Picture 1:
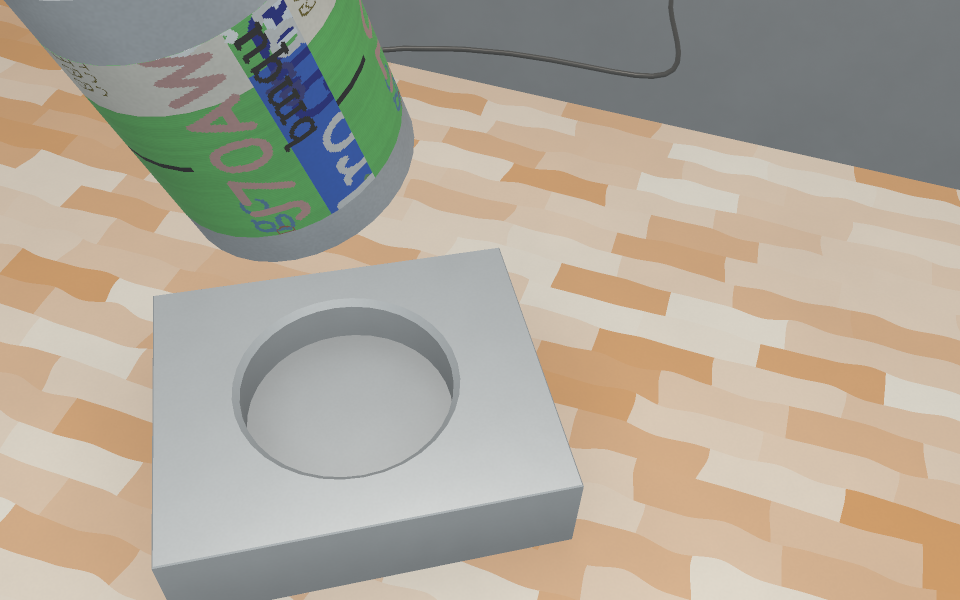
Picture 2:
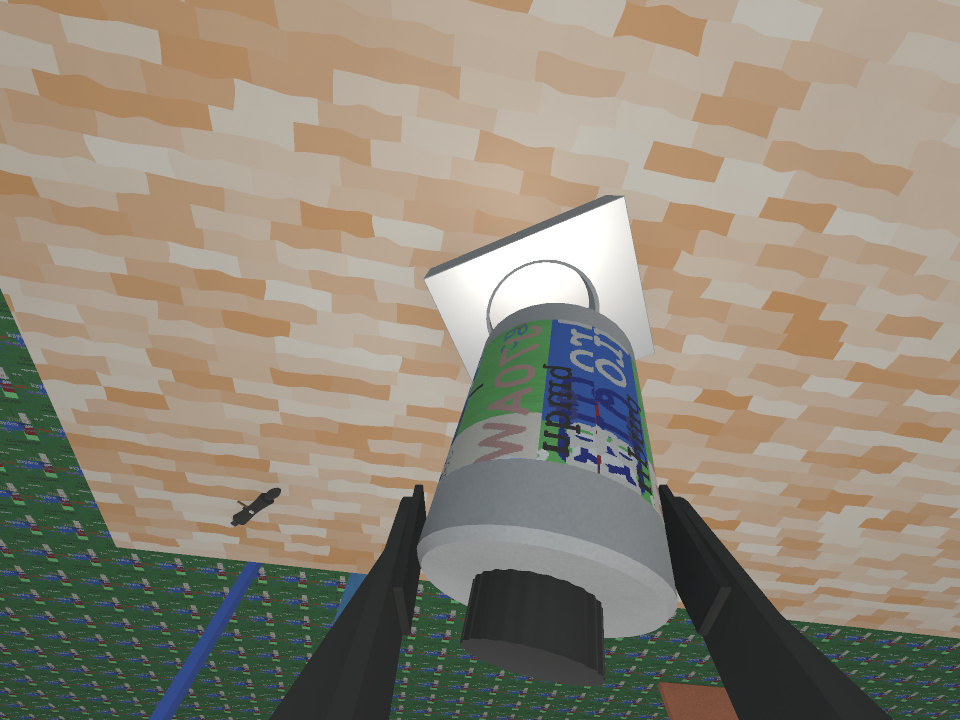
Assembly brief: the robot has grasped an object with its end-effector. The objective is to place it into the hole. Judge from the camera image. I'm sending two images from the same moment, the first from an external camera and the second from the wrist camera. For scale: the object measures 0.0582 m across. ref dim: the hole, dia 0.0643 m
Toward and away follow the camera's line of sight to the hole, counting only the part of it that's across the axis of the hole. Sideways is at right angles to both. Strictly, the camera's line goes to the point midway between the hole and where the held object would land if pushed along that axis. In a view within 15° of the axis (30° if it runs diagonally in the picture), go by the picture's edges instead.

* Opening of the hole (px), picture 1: [347, 381]
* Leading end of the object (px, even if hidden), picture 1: [302, 165]
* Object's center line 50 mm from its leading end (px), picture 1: [208, 11]
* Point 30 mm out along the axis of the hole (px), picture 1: [339, 315]
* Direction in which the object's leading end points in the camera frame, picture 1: [0.21, 0.49, 0.85]
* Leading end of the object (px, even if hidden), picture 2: [555, 363]
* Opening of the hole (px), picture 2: [542, 317]
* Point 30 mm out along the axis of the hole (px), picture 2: [551, 336]
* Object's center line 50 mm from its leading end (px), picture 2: [545, 473]
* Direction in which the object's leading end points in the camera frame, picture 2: [0.21, -0.65, 0.73]
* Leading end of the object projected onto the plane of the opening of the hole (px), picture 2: [531, 306]
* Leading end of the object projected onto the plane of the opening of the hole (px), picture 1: [329, 360]

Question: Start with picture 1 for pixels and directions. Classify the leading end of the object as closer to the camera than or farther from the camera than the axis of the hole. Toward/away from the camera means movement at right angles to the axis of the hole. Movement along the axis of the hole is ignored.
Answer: Farther

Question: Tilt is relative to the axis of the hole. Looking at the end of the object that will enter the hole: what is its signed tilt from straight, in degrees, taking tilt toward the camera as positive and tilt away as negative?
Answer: -10°

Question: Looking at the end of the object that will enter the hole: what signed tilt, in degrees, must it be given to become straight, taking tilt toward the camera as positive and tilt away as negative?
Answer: 10°

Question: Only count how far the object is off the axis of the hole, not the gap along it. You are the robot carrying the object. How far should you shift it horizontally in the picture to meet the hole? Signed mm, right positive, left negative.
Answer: +5 mm
